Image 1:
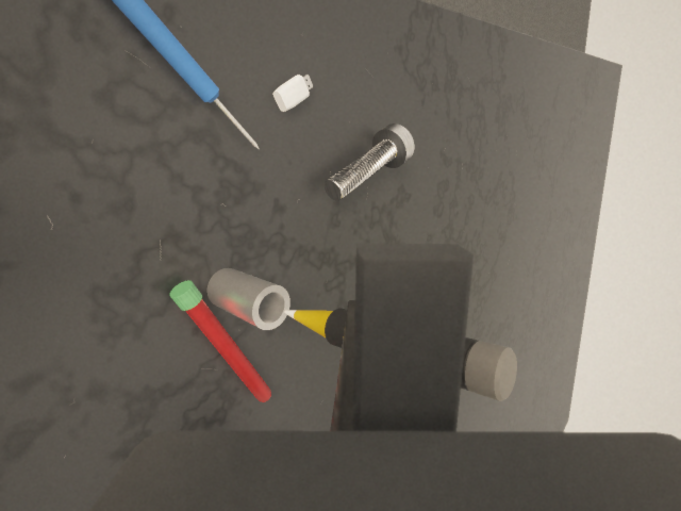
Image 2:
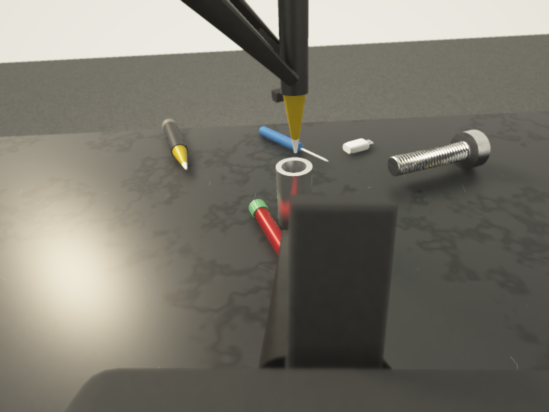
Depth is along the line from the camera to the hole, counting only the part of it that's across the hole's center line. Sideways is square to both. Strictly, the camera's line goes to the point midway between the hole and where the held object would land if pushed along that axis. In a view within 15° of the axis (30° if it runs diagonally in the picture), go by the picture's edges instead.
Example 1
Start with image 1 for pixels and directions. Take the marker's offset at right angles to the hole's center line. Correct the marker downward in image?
Yes
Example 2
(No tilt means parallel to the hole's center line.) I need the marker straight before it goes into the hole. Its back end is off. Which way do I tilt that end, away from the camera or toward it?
Away from the camera.
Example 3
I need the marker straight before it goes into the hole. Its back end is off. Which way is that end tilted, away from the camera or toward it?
Toward the camera.
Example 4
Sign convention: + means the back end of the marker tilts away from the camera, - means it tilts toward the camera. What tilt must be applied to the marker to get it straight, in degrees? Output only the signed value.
+4
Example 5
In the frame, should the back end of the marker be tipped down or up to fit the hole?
down
